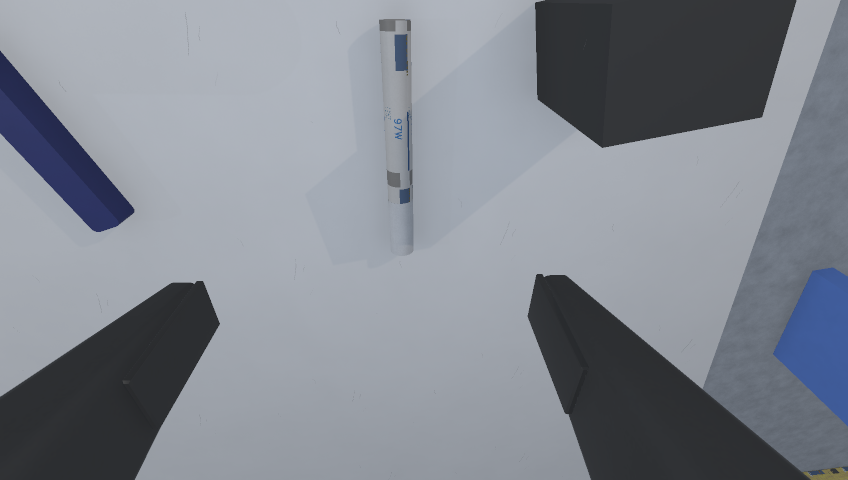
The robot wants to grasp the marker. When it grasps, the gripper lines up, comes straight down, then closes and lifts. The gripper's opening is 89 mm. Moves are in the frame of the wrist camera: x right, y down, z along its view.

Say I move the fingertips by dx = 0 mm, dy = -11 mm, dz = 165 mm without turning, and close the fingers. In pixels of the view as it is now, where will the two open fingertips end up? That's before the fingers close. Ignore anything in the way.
[341, 248] and [465, 246]

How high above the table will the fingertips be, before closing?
3 mm

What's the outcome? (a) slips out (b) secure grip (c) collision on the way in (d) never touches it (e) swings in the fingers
b

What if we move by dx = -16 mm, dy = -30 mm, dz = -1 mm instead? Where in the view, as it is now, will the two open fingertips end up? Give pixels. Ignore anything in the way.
[151, 193] and [475, 189]

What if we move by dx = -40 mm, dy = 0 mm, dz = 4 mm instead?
[83, 299] and [393, 293]
